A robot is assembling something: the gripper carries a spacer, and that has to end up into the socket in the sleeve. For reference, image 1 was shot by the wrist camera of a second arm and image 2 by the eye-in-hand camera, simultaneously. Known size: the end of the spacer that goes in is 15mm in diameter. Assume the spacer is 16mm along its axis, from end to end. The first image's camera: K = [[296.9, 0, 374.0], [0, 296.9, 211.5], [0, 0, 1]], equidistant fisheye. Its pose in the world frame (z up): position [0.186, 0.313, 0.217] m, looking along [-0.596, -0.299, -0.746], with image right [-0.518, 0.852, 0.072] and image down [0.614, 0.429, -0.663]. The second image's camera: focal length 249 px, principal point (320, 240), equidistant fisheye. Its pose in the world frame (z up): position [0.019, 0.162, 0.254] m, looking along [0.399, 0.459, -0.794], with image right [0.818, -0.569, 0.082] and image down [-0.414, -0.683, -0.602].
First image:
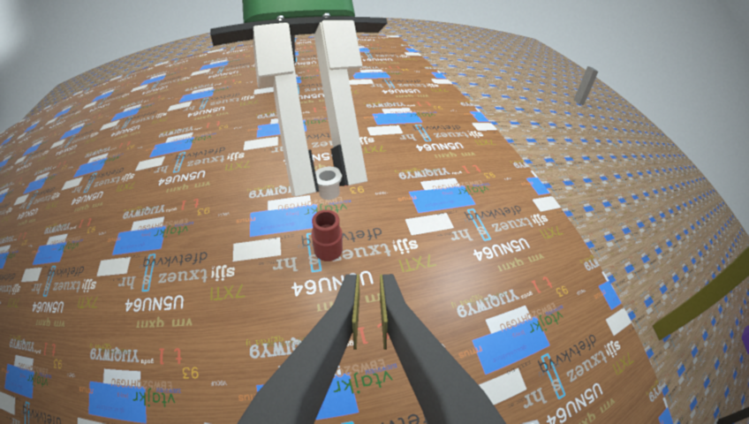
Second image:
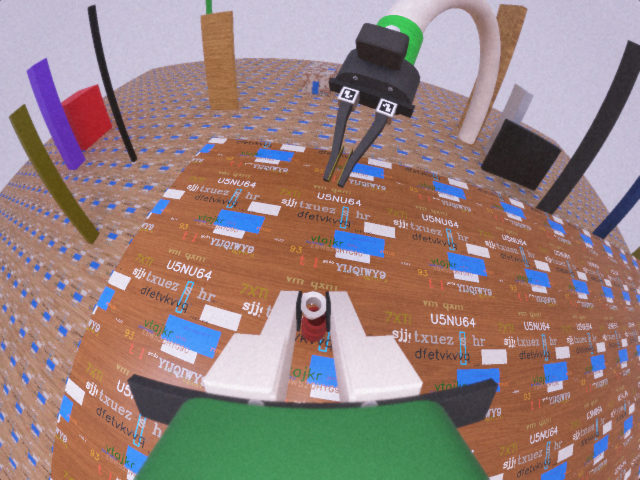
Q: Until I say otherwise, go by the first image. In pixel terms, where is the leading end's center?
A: (329, 192)

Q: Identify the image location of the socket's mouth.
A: (325, 219)

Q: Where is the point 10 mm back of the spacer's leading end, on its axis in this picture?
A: (328, 182)

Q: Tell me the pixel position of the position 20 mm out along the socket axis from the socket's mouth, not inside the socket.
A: (324, 201)

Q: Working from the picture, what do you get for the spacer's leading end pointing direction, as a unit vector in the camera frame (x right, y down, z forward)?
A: [-0.01, 0.70, 0.71]

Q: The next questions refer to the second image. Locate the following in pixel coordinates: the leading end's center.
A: (311, 310)

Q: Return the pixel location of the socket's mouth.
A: (316, 317)

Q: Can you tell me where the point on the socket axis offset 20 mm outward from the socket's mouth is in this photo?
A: (317, 309)

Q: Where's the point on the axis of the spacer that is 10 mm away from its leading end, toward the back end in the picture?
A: (312, 306)

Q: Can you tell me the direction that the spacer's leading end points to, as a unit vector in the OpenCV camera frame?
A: [-0.12, 0.54, 0.83]

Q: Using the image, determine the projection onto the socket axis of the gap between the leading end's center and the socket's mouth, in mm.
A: 24.9

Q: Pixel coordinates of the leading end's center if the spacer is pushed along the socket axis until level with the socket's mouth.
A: (310, 320)

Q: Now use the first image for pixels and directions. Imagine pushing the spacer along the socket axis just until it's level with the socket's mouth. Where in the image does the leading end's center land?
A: (330, 215)

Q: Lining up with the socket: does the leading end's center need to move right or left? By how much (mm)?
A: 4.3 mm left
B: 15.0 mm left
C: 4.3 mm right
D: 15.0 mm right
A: A

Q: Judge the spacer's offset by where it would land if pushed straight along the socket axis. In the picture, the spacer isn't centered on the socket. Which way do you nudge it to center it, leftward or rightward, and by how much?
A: Leftward, 4.3 mm

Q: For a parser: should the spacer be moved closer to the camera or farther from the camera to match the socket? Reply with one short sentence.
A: It should be moved closer to the camera.

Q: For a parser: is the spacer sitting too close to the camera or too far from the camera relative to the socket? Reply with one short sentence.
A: It is too far from the camera.

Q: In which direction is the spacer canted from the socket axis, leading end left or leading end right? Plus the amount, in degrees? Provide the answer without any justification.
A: 3° right

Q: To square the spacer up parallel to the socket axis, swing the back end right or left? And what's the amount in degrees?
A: 3° right

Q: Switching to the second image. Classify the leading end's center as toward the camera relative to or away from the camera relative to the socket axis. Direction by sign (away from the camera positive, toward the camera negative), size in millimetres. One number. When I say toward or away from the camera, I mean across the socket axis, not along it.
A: -3.4
